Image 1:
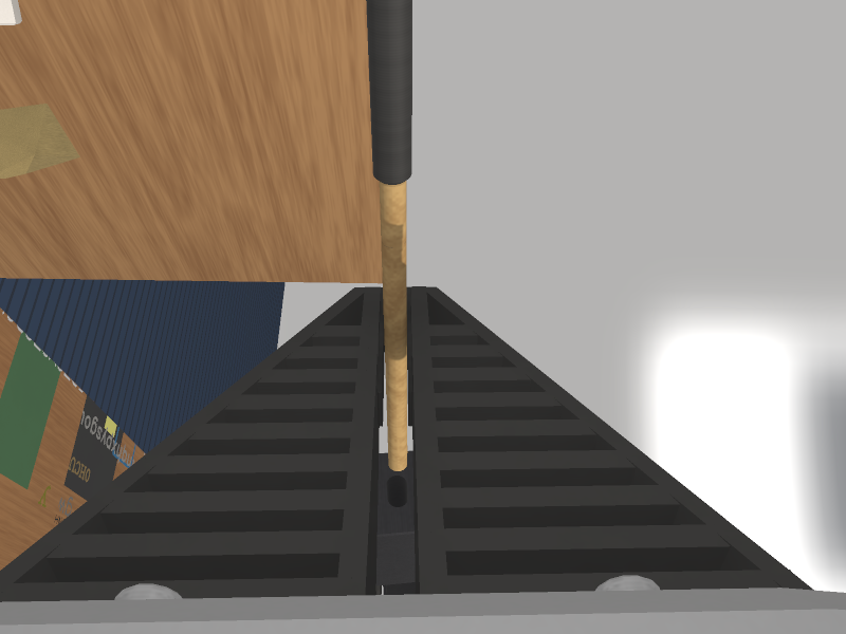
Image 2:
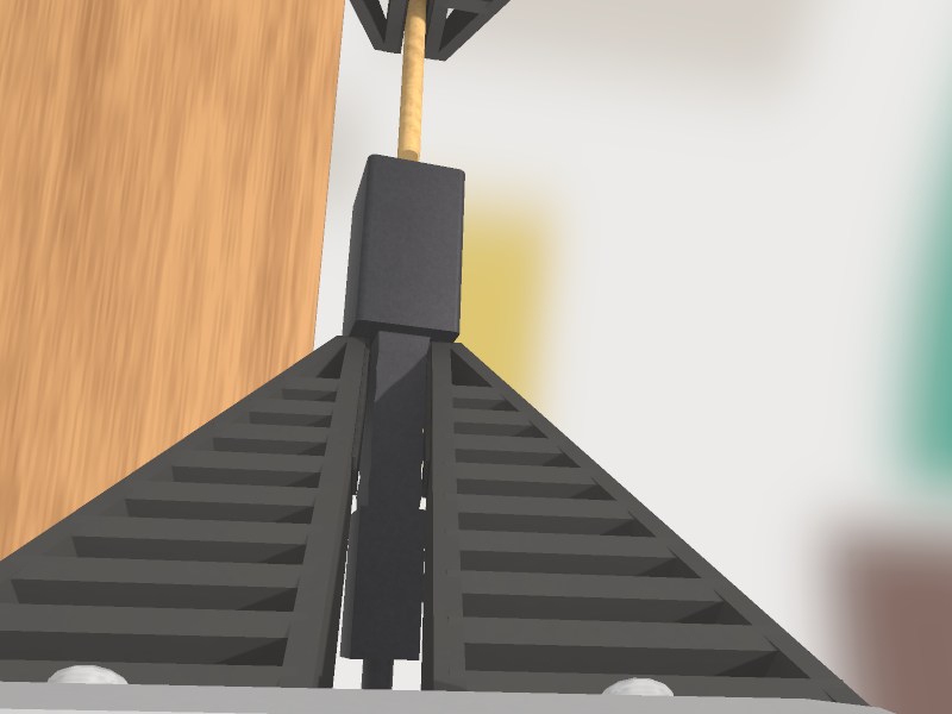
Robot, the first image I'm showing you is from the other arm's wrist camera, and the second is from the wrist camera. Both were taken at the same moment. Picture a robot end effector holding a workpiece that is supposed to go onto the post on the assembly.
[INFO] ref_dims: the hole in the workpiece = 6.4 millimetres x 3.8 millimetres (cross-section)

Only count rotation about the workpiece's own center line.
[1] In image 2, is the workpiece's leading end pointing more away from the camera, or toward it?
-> Away
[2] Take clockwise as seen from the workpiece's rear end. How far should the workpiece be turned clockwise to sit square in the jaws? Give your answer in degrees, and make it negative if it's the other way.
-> -11
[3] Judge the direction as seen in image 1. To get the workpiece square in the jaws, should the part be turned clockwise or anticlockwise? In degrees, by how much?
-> Clockwise, 11°
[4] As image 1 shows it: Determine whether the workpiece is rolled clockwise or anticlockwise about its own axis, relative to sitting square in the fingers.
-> Anticlockwise
